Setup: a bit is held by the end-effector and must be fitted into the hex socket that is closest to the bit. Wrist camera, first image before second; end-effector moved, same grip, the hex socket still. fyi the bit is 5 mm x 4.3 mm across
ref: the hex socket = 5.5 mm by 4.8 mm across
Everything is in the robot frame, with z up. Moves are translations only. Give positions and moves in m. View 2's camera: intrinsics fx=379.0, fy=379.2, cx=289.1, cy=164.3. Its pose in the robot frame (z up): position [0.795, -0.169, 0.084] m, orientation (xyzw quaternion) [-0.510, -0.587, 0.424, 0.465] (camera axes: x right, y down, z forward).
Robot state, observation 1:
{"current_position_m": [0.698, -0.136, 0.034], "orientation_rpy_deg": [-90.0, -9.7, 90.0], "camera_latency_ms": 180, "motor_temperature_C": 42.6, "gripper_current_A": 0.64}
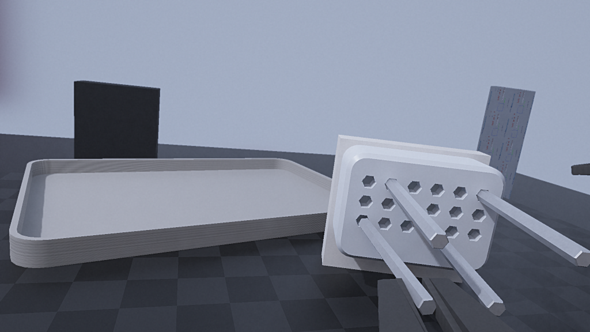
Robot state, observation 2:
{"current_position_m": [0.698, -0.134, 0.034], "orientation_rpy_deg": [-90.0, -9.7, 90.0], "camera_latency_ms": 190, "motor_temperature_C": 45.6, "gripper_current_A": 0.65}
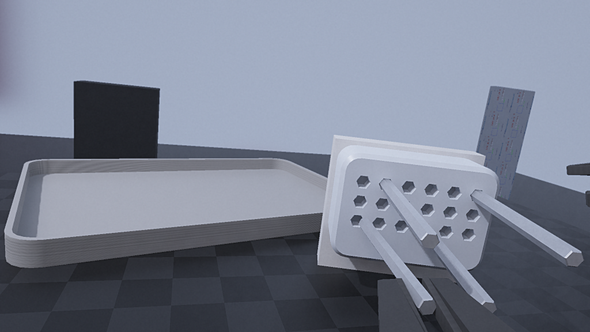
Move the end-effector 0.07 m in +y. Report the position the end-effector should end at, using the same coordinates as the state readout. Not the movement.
[0.698, -0.064, 0.034]

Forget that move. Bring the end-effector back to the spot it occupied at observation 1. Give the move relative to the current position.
[0.000, -0.002, 0.000]
